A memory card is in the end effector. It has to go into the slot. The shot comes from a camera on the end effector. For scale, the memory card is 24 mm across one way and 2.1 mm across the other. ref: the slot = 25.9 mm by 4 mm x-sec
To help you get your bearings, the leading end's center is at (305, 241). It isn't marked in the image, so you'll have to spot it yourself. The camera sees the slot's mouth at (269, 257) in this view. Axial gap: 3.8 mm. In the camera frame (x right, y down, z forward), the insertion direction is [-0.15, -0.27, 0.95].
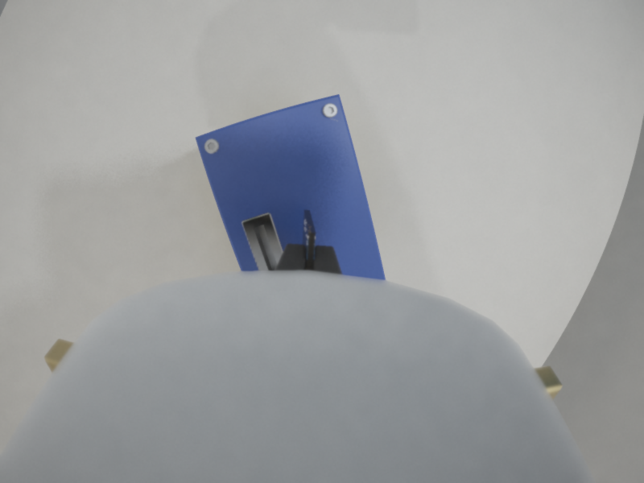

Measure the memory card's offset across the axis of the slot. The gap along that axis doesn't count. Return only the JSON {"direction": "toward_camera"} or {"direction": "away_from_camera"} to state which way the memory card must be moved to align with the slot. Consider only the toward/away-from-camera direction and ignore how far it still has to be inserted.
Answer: {"direction": "away_from_camera"}

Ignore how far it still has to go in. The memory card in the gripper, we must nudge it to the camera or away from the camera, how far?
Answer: Away from the camera, 5 mm.

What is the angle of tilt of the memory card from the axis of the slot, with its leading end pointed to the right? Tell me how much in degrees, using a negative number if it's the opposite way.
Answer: 3

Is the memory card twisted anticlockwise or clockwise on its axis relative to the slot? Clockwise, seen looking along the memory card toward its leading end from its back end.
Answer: Clockwise

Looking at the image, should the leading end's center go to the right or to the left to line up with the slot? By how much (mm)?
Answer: 14 mm left

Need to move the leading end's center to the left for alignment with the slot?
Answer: Yes
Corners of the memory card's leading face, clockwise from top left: (303, 209), (309, 209), (306, 271), (301, 271)
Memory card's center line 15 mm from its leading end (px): (306, 254)
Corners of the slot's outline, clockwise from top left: (253, 228), (263, 224), (284, 285), (274, 288)
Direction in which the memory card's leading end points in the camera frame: [-0.09, -0.29, 0.95]
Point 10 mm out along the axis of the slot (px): (269, 266)
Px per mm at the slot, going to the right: 2.6
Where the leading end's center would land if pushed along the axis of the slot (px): (304, 238)
